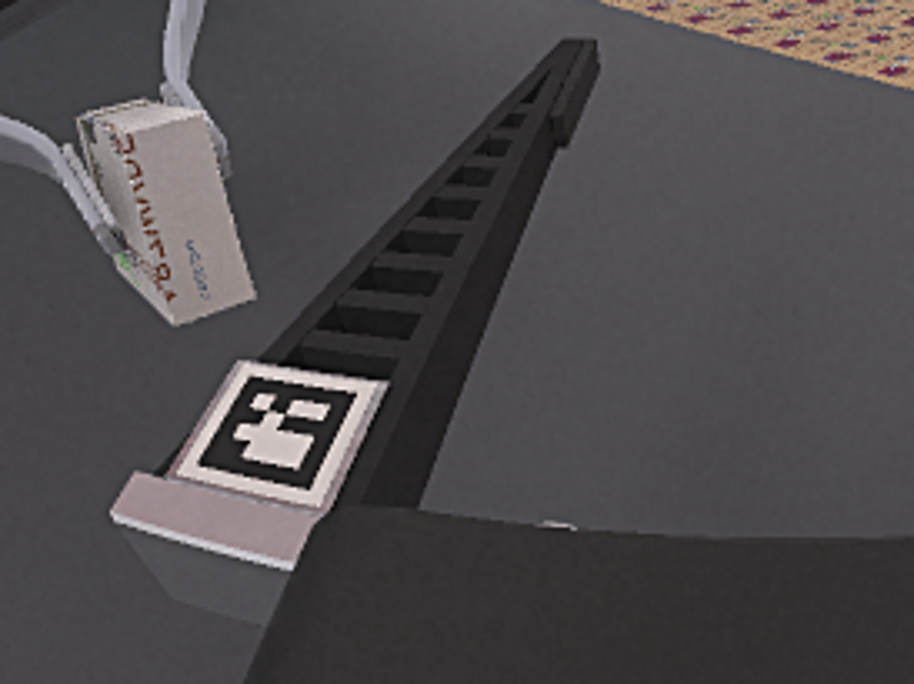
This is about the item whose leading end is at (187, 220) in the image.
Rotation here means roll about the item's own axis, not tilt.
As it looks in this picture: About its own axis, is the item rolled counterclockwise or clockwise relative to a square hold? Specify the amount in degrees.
clockwise, 17 deg
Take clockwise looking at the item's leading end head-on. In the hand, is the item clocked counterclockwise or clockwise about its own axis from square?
clockwise
